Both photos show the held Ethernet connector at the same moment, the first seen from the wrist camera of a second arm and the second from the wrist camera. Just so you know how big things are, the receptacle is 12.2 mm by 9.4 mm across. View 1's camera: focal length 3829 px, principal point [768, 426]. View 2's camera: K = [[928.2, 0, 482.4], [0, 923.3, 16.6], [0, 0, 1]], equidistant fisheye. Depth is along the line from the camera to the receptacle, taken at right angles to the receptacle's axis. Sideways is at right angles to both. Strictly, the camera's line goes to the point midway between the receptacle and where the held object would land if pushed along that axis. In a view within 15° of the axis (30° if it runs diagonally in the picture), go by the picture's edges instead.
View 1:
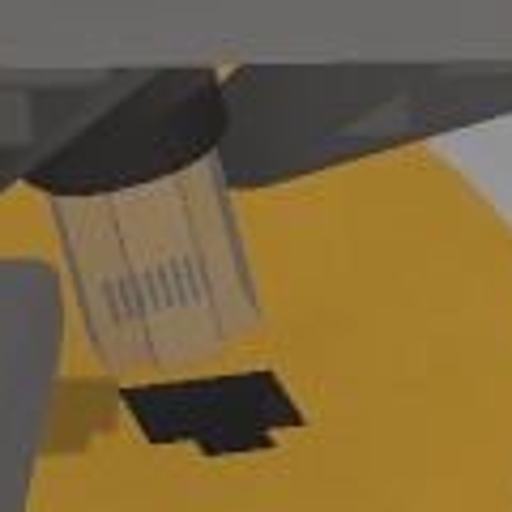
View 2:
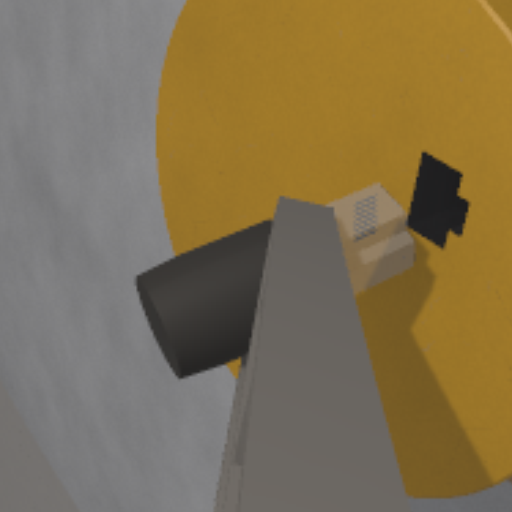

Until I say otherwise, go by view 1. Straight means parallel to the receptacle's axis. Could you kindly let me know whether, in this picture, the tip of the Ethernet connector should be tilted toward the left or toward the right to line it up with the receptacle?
The tip should be tilted toward the left.
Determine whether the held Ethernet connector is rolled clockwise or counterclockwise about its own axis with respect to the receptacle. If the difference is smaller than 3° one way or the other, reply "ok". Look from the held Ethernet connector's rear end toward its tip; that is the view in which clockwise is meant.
Clockwise
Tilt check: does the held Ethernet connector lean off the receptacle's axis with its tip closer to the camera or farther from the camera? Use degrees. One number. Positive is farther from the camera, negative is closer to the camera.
-5
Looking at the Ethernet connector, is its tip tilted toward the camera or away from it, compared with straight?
toward
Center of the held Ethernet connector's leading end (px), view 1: [176, 333]
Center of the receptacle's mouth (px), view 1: [212, 406]
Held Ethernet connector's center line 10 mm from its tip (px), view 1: [142, 212]
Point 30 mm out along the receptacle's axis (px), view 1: [261, 52]
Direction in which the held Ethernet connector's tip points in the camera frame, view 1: [0.16, 0.85, 0.50]
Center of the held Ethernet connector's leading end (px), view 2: [392, 227]
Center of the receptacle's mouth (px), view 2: [433, 200]
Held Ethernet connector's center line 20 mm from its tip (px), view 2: [259, 285]
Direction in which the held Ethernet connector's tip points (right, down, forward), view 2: [0.80, -0.28, 0.54]
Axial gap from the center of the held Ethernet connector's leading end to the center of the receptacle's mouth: 6 mm
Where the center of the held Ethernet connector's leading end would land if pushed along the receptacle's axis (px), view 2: [422, 215]
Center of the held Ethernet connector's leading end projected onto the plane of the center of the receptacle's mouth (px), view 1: [167, 403]
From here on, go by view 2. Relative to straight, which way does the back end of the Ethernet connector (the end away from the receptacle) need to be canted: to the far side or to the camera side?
Camera side
